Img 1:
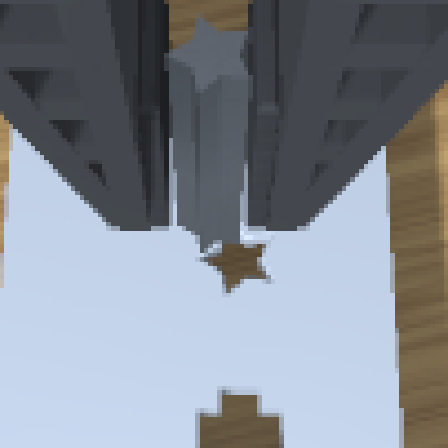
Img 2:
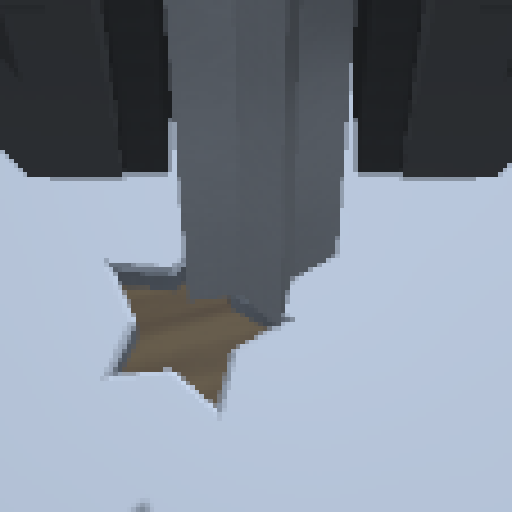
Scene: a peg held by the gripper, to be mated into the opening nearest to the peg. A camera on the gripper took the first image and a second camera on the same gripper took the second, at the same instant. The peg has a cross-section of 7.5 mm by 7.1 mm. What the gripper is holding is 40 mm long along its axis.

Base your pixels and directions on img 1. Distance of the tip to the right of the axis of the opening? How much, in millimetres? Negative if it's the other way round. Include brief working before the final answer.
Tip at x=211, y=225, opening at x=238, y=257
Gap along the axis ≈ 10.8 mm
Pushed straight in, it lands at x=211, y=255
Its miss has a component of 27.5 px left
Scale that way ≈ 7.92 px/mm
Offset = 27.5 / 7.92 = 3.5 mm
Answer: -3.5
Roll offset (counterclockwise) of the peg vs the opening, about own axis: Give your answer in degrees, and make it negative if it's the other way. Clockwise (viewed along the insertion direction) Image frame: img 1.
0
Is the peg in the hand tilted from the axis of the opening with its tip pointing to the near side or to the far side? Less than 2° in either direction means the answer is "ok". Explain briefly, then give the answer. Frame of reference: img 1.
If it were straight, the peg would be seen about 21° from end-on
It's seen about 21° from end-on
Its tail end leans 21 - 21 = 0°
Answer: ok
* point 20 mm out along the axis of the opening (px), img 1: x=243, y=196
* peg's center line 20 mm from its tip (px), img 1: x=212, y=153
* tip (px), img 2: x=254, y=254
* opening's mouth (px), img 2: x=188, y=320
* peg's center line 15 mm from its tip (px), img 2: x=254, y=139
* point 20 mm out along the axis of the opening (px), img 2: x=177, y=183
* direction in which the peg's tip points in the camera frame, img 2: [0.00, 0.33, 0.94]
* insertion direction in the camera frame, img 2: [0.00, 0.33, 0.94]
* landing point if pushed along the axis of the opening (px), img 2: x=255, y=323
